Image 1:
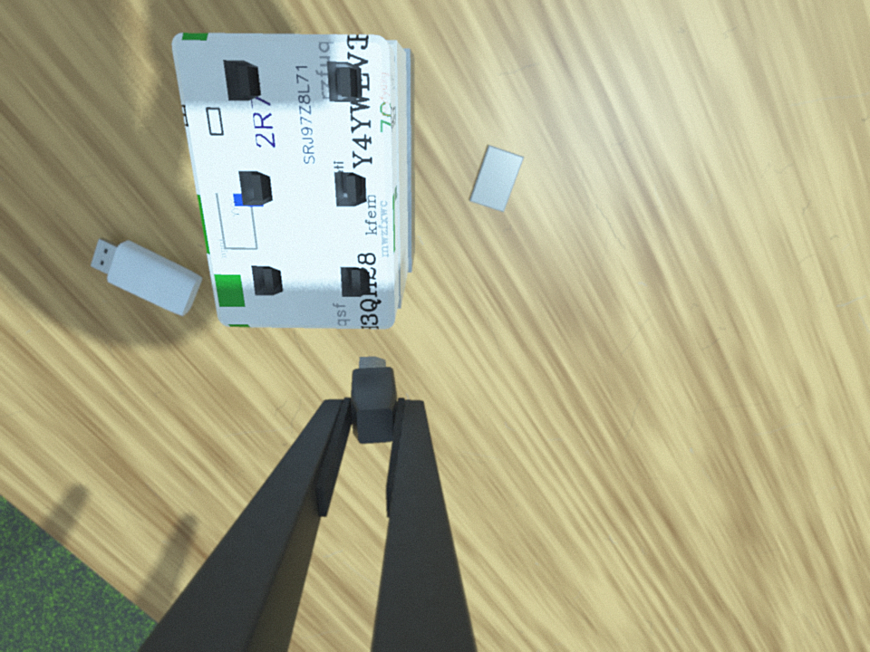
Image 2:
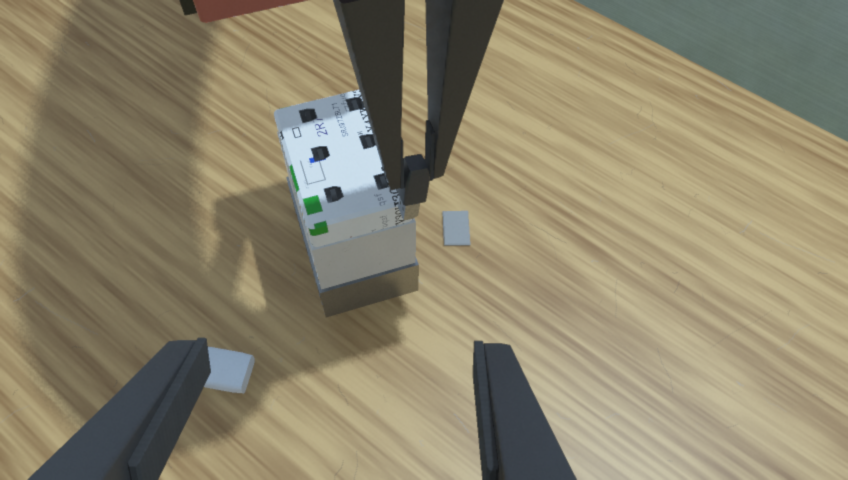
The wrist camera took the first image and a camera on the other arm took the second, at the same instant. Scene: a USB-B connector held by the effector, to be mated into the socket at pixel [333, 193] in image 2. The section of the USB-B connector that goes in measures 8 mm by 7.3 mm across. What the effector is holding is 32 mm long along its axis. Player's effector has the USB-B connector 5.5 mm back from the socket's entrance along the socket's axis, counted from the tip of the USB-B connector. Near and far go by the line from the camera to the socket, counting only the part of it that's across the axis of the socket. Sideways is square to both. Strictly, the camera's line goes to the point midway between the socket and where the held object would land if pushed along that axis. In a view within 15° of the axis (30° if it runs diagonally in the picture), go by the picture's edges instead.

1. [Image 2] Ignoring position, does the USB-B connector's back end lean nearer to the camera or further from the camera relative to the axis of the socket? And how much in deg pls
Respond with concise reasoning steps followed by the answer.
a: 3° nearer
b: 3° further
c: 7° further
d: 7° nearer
If it were straight, the USB-B connector would be seen about 33° from end-on
It's seen about 40° from end-on
Its back end leans 40 - 33 = 7° further from the camera, so its tip points nearer to the camera
Final answer: c
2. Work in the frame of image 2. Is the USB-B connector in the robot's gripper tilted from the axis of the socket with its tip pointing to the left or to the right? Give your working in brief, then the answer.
Tip at (408, 212)
30 mm back along its center line: (415, 166)
If it were straight, that would be at (407, 173)
The difference has a component of 8.3 px to the right
At about 2.42 px/mm, that's 8.3 / 2.42 = 3.4 mm
Its back end leans asin(3.4 / 30) = 7° that way, so its tip points to the left
Final answer: left
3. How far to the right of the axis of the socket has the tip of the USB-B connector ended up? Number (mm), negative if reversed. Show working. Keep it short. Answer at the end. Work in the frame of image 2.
Tip at (408, 212), socket at (333, 193)
Gap along the axis ≈ 5.5 mm
Pushed straight in, it lands at (408, 219)
Its miss has a component of 71.9 px to the right
Scale that way ≈ 2.19 px/mm
Offset = 71.9 / 2.19 = 32.8 mm
Final answer: 32.8
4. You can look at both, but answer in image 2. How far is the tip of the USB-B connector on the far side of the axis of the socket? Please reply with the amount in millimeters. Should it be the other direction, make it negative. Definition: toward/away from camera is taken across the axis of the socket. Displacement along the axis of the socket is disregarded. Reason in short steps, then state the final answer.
Image 2: tip at (408, 212), socket at (333, 193)
Image 1: tip at (372, 369), socket at (267, 280)
Let g be the gap along the axis, d the offset away from image 2's camera, and s the offset to the right in image 2
s ≈ 32.9 mm
In image 2 it looks -13.6 mm out along the axis: 0.57 g + 0.82 d - 0.07 s = -13.6
In image 1 it looks -0.6 mm out along the axis: 0.44 g - 0.75 d - 0.49 s = -0.6
Solving: g = 5.4 mm, d = -17.5 mm
Final answer: -17.5
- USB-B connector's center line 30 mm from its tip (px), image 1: (375, 421)
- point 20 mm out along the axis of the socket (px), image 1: (242, 307)
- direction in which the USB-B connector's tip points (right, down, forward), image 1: [-0.13, -0.32, 0.94]
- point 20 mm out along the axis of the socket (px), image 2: (329, 168)
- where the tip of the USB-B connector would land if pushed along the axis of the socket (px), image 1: (375, 360)
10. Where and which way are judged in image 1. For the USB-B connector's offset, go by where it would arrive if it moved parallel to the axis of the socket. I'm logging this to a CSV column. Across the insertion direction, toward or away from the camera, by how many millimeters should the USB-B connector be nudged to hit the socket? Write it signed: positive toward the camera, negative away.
7.2
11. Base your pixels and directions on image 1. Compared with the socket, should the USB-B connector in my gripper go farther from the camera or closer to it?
It should go closer to the camera.
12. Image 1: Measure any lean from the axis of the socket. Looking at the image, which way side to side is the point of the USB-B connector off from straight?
Left
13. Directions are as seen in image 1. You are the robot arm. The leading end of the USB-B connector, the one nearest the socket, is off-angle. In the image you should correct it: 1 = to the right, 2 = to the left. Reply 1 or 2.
1
